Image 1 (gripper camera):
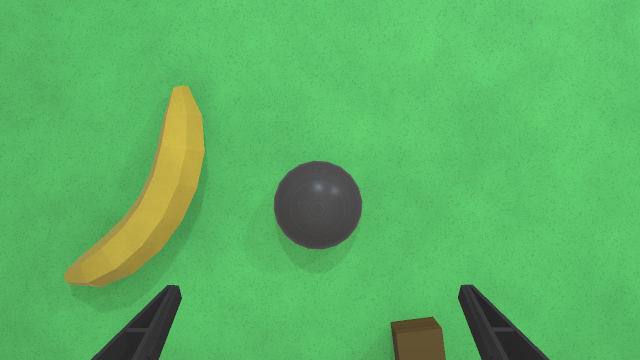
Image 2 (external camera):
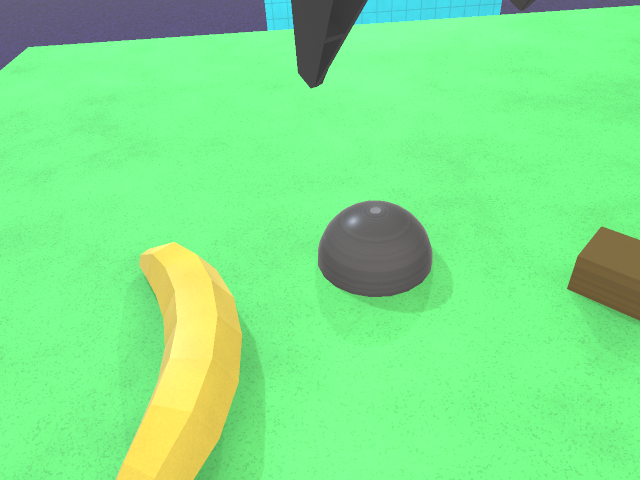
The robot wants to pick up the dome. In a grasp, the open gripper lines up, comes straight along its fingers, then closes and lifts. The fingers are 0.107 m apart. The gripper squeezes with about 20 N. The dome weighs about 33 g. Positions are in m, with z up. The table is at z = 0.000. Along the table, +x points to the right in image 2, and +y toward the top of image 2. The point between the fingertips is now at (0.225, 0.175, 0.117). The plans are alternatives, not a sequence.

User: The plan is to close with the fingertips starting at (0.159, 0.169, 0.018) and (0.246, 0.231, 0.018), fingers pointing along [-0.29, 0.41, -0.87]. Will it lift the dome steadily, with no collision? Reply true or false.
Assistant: false

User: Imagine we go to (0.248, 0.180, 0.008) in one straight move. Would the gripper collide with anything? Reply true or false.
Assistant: false

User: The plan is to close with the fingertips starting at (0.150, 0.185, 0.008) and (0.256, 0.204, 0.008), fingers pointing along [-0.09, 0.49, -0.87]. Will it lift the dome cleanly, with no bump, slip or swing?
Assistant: Yes.
